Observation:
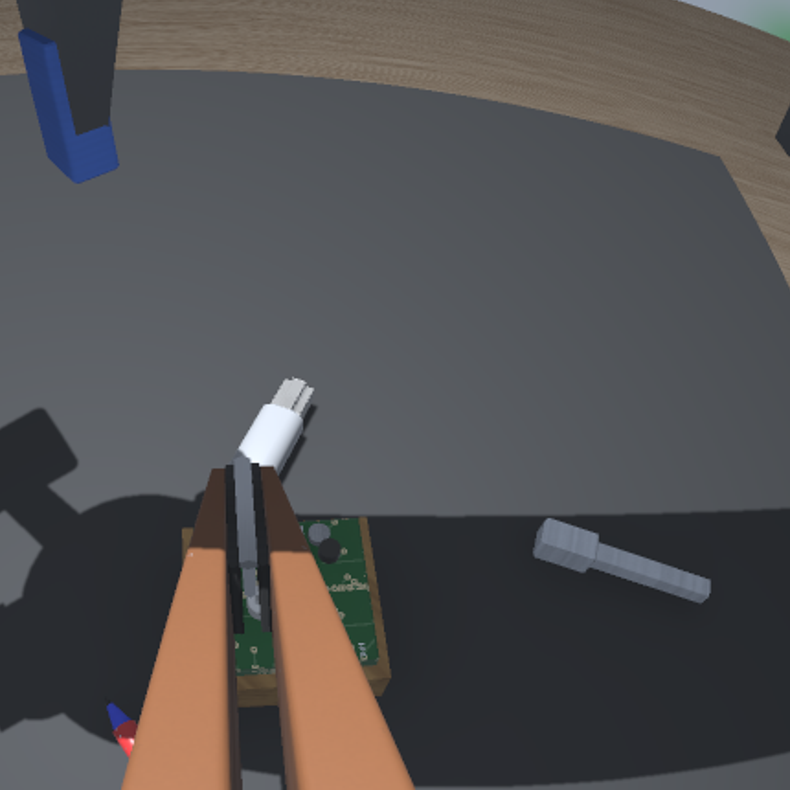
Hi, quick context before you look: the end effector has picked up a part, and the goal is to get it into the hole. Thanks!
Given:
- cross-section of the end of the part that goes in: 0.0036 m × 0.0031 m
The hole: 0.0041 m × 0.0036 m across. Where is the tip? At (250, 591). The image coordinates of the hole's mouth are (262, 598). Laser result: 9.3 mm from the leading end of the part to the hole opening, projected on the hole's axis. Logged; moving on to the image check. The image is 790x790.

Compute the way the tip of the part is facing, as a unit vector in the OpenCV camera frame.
[-0.02, 0.53, 0.85]

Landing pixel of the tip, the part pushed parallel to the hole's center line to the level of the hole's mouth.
(251, 605)

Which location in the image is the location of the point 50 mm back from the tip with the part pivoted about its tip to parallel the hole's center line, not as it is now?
(243, 489)

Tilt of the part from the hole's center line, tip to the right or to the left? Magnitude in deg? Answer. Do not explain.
0°

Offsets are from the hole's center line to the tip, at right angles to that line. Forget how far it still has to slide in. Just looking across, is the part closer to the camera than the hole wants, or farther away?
closer

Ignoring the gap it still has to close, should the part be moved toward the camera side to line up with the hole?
No

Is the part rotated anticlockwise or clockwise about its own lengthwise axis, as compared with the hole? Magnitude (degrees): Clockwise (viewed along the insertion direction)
Hard to tell from this view: probably between 21° clockwise and 15° anticlockwise. A closer look or another angle would help.

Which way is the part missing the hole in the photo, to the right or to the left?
It's missing it to the left.

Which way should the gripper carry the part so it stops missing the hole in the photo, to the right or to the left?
It should carry it to the right.

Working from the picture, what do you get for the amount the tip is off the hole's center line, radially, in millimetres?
3.7 mm
